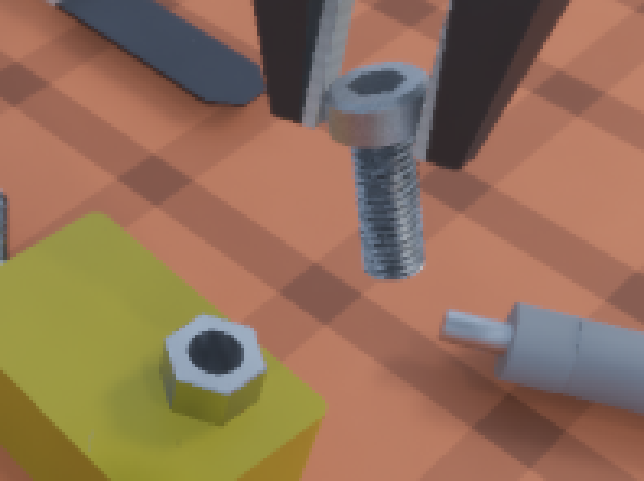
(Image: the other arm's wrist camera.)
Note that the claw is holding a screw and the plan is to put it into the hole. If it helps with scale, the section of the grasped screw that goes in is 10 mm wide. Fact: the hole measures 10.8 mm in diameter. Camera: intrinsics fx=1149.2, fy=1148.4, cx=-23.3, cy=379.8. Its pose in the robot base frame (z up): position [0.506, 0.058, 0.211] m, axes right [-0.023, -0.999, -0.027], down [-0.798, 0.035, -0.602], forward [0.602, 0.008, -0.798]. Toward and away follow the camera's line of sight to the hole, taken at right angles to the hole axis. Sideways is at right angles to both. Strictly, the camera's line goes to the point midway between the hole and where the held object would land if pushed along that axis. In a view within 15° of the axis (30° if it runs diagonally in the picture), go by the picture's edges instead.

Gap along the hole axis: 27 mm

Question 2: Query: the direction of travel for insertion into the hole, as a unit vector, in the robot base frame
[0.00, 0.00, -1.00]
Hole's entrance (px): (215, 352)
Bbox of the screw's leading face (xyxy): [364, 250, 424, 282]
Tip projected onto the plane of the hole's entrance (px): (355, 365)

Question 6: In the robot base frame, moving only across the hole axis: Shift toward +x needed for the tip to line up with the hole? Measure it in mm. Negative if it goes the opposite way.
4

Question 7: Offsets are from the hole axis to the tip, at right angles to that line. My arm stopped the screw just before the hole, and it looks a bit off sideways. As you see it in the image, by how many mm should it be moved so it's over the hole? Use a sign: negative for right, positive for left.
+25 mm

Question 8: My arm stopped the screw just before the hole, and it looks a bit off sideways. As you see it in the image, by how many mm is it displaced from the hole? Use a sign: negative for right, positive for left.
-25 mm

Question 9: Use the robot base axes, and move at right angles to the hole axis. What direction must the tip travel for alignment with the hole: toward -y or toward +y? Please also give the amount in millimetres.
+y, 26 mm

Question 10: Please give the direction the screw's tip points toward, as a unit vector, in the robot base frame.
[-0.28, -0.25, -0.93]

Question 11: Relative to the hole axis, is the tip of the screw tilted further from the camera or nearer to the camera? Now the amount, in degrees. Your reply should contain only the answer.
Nearer, 10°
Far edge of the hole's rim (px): (223, 331)
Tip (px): (394, 266)
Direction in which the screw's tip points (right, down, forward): [0.29, 0.77, 0.57]
